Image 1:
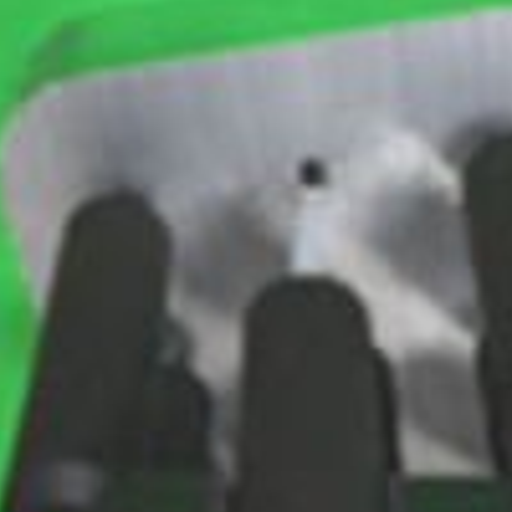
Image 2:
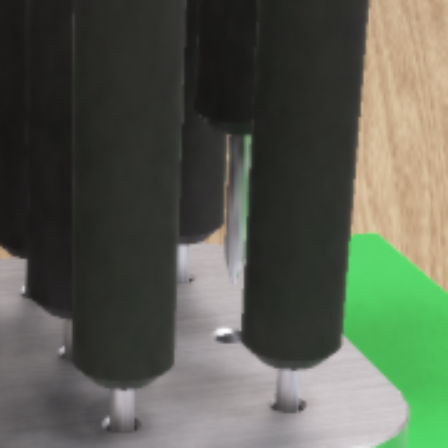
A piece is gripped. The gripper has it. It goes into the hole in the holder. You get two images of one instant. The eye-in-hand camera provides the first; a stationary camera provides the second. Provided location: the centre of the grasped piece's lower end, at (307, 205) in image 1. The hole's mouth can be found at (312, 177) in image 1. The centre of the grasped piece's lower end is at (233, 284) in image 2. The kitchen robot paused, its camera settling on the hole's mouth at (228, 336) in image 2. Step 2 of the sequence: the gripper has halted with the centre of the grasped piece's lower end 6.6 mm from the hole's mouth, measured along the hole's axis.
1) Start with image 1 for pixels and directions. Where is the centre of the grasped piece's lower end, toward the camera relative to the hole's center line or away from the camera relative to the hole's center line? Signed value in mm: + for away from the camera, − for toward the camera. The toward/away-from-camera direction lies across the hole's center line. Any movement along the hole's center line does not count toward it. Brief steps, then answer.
Image 1: tip at (307, 205), hole at (312, 177)
Image 2: tip at (233, 284), hole at (228, 336)
Let g be the gap along the axis, d the offset away from image 1's camera, and s the offset to the right in image 1
s ≈ -0.6 mm
In image 1 it looks 2.7 mm out along the axis: 0.47 g + 0.89 d = 2.7
In image 2 it looks 6.3 mm out along the axis: 0.91 g - 0.09 d - 0.4 s = 6.3
Solving: g = 6.6 mm, d = -0.5 mm
=> -0.5
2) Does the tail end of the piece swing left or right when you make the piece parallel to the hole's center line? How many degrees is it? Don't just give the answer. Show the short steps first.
Tip at (307, 205)
30 mm back along its center line: (307, 385)
If it were straight, that would be at (312, 387)
The difference has a component of 4.8 px left
At about 12.26 px/mm, that's 4.8 / 12.26 = 0.4 mm
Its tail end leans asin(0.4 / 30) = 1° that way, so its tip points right
=> right, 1 degree
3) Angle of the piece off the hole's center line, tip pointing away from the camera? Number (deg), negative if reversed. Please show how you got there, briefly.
If it were straight, the piece would be seen about 29° from end-on
It's seen about 28° from end-on
Its tail end leans 29 - 28 = 1° toward the camera, so its tip points away from the camera
=> 1
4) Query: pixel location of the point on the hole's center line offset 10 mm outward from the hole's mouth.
(314, 226)
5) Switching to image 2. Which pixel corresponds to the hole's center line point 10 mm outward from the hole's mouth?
(232, 260)
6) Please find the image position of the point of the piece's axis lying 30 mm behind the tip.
(246, 38)
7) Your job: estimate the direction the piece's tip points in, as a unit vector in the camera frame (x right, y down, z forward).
[0.00, 0.89, 0.45]
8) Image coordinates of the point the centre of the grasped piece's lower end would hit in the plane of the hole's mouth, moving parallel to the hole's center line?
(231, 333)
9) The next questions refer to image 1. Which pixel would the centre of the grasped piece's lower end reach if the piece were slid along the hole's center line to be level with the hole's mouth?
(306, 173)
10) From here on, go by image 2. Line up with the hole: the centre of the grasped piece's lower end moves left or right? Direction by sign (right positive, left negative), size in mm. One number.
-0.3
